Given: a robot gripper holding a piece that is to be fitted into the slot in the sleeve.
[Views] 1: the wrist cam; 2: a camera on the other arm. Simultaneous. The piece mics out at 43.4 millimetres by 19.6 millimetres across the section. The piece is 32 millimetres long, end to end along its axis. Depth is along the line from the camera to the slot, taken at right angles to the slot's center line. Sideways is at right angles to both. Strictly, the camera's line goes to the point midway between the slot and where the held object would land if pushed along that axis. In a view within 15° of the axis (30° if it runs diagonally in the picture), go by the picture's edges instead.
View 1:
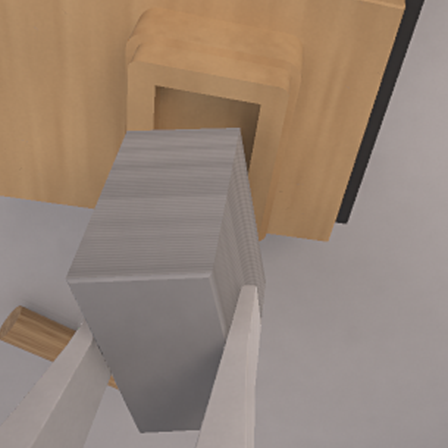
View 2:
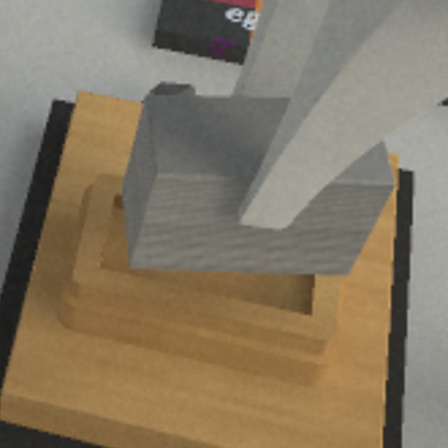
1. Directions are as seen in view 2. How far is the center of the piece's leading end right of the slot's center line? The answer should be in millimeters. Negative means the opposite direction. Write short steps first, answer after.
Leading end at (231, 232), slot at (209, 252)
Gap along the axis ≈ 13.0 mm
Pushed straight in, it lands at (221, 267)
Its miss has a component of 15.0 px right
Scale that way ≈ 4.89 px/mm
Offset = 15.0 / 4.89 = 3.1 mm
So: 3.1
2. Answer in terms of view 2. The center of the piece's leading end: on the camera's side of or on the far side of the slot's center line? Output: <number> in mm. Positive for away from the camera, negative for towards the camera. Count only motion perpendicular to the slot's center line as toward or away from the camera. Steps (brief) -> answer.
View 2: leading end at (231, 232), slot at (209, 252)
View 1: leading end at (204, 212), slot at (199, 173)
Let g be the gap along the axis, d the offset away from view 2's camera, and s the offset to the right in view 2
s ≈ 3.1 mm
In view 2 it looks 5.2 mm out along the axis: 0.58 g + 0.82 d - 0.01 s = 5.2
In view 1 it looks 7.3 mm out along the axis: 0.73 g - 0.69 s = 7.3
Solving: g = 12.9 mm, d = -2.8 mm
So: -2.8
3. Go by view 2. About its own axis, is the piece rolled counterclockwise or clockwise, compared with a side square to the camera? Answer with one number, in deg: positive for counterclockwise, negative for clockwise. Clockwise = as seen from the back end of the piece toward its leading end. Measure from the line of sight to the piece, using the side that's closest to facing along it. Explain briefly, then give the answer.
Across its leading end, its midline runs from (127, 228) to (336, 235)
Square to the camera, that would run from (132, 194) to (334, 271)
So it's rolled about 24° counterclockwise
So: 24
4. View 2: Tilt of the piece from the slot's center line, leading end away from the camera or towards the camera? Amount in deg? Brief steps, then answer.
Leading end at (231, 232)
30 mm back along its center line: (264, 144)
If it were straight, that would be at (259, 141)
The difference has a component of 1.3 px towards the camera
At about 4.07 px/mm, that's 1.3 / 4.07 = 0.3 mm
Its back end leans asin(0.3 / 30) = 1° that way, so its leading end points away from the camera
So: Away, 1°
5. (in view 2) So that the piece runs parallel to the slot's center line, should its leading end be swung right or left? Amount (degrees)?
Right, 2°
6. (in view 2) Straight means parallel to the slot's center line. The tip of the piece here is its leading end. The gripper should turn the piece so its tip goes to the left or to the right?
So the tip goes to the right.
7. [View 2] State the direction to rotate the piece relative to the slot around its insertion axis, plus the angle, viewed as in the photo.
clockwise, 14°
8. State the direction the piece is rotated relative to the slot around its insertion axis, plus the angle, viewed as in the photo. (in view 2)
counterclockwise, 14°
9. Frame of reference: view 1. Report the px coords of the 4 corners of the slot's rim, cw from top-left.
(155, 85), (261, 104), (235, 243), (148, 231)
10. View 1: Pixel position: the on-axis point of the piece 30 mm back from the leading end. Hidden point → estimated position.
(173, 351)
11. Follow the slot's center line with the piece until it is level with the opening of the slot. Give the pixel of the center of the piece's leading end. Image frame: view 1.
(215, 166)
